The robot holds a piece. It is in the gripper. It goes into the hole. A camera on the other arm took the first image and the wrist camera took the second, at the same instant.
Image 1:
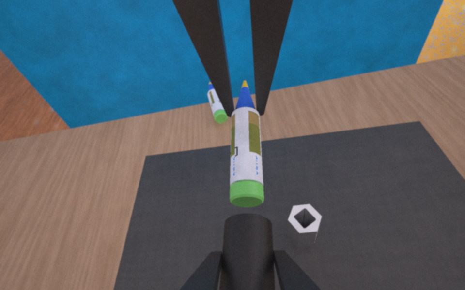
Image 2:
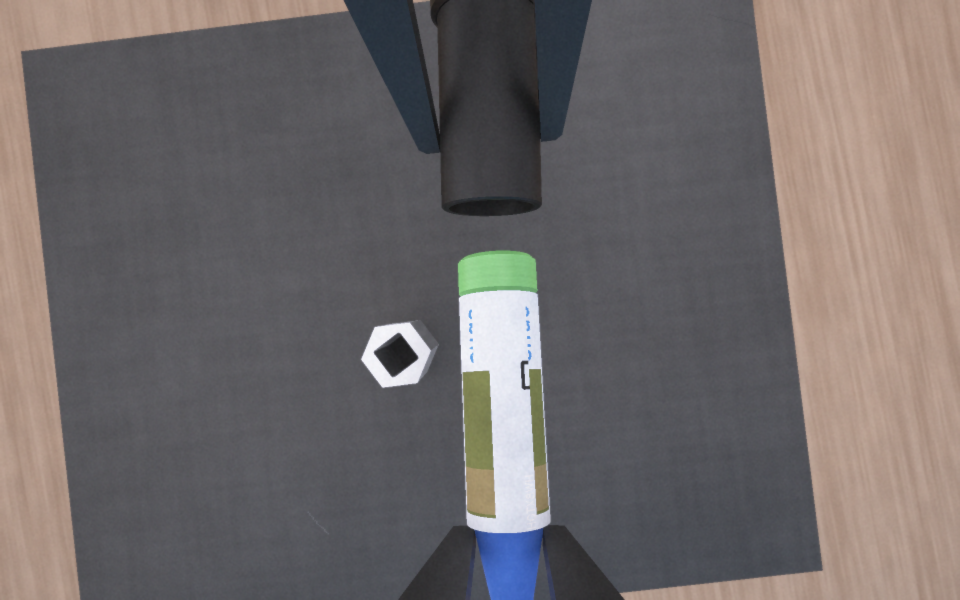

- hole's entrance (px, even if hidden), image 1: (248, 223)
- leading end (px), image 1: (246, 202)
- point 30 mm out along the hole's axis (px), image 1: (248, 172)
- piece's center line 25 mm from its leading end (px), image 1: (246, 160)
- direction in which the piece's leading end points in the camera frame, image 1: [-0.01, 0.84, -0.54]
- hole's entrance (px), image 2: (491, 208)
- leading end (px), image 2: (496, 259)
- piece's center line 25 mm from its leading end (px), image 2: (501, 368)
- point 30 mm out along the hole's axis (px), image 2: (494, 338)
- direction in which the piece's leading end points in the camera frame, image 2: [-0.04, -0.99, 0.15]
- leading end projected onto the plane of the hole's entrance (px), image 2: (495, 208)
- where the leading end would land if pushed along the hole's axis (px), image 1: (246, 223)
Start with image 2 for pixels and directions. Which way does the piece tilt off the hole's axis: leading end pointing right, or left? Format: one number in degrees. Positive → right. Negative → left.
-1
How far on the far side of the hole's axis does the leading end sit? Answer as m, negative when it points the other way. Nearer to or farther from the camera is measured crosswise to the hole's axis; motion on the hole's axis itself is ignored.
0.000
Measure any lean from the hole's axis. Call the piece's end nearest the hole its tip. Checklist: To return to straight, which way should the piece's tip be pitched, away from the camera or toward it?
The tip should be pitched 8° toward the camera.
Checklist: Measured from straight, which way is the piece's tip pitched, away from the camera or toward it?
The tip is pitched 8° away from the camera.
